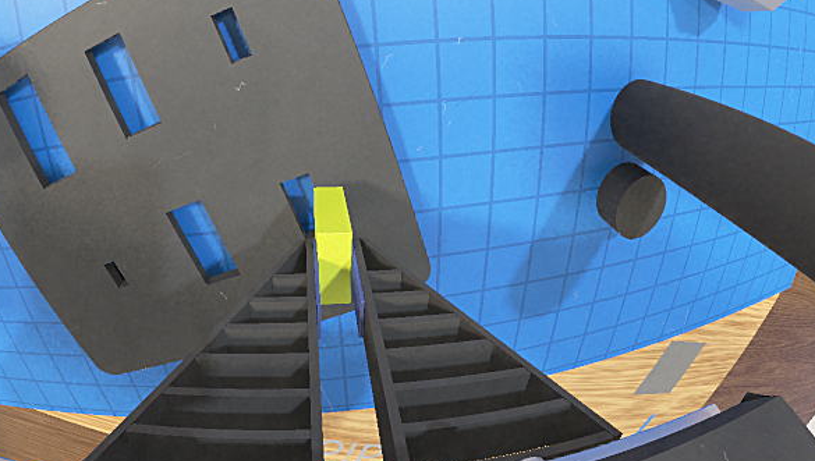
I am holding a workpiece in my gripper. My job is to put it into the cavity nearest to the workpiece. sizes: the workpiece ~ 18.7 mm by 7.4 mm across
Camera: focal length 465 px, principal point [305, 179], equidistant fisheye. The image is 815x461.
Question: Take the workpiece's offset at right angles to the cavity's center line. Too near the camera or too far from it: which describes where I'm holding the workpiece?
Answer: Too near the camera.
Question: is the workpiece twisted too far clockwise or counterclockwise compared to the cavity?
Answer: clockwise
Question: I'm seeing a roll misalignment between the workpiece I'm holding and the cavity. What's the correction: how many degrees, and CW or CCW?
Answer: 20° CCW
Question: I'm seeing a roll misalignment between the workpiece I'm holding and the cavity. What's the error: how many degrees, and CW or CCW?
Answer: 20° CW
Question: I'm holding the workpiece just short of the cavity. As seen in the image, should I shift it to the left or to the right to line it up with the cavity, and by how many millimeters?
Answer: To the left, 5.7 mm
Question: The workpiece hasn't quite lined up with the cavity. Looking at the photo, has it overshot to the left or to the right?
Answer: It has overshot to the right.
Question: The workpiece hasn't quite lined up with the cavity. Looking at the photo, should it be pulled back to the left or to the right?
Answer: It should be pulled back to the left.
